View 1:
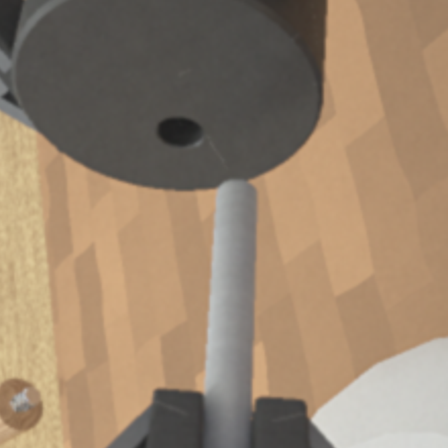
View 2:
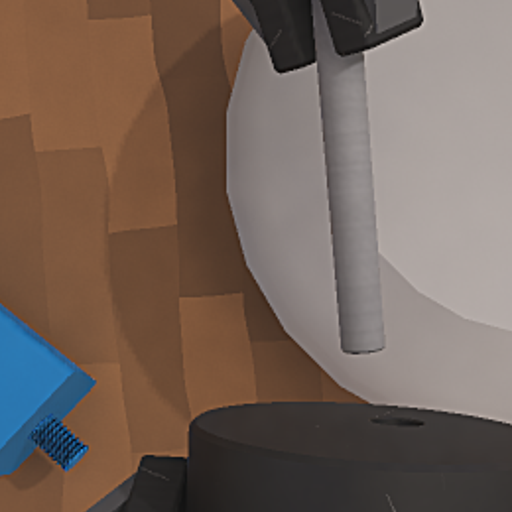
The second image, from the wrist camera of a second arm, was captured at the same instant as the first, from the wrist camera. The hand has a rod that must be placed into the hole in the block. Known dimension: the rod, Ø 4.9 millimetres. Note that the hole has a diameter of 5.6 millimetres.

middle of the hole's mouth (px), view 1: [180, 133]
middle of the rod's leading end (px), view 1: [237, 193]
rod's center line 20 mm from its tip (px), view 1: [231, 326]
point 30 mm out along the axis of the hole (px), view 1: [151, 355]
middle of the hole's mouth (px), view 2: [396, 421]
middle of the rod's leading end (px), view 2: [363, 350]
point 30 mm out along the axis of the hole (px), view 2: [419, 125]
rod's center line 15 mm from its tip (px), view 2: [352, 213]
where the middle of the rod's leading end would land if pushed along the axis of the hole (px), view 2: [359, 410]
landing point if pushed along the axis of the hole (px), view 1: [241, 147]
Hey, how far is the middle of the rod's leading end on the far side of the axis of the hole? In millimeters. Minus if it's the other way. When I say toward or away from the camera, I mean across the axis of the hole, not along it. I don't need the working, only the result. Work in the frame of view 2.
7
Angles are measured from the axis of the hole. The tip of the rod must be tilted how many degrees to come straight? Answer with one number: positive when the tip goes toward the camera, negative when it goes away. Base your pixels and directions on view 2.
+6°
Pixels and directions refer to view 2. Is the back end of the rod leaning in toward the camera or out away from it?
toward
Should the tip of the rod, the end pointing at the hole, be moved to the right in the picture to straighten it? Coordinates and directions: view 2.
No
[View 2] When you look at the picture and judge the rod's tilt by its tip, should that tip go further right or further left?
The tip should go further left.
